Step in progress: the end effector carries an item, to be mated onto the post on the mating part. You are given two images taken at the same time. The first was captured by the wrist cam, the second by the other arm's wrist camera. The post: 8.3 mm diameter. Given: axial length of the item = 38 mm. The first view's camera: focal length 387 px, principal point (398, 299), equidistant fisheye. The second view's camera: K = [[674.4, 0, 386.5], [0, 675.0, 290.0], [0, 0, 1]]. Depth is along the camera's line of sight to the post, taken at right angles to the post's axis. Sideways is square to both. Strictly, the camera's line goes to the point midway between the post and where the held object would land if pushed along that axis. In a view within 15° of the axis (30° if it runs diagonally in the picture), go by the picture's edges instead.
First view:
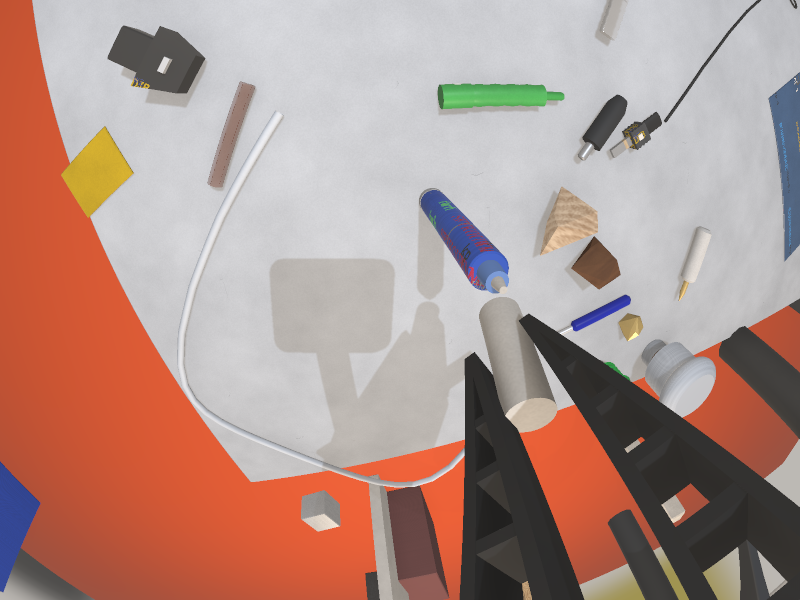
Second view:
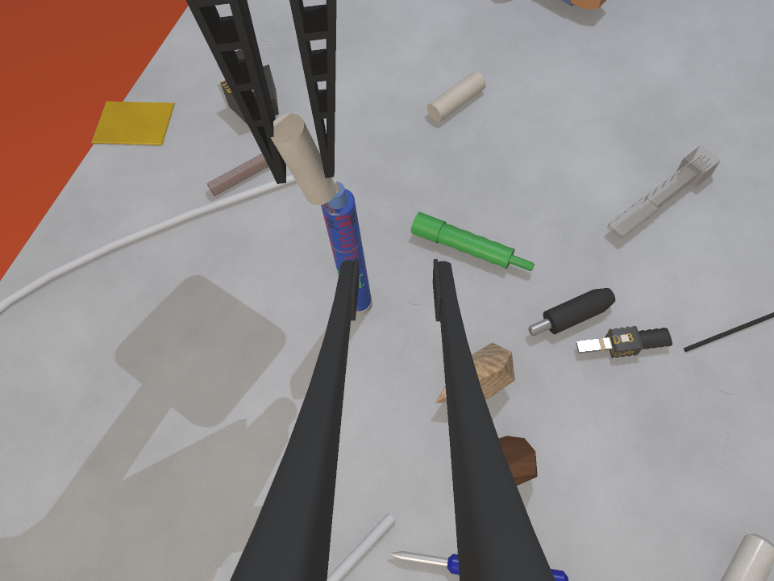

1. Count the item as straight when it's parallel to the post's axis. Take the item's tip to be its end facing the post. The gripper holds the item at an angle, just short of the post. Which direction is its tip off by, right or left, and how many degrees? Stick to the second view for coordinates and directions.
Right, 9.5 degrees
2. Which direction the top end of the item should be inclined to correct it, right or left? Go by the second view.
It should be inclined to the right.
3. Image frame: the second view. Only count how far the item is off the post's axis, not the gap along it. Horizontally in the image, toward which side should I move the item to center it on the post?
The right.
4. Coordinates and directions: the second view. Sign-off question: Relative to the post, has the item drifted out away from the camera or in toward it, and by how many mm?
In toward the camera, 4.5 mm
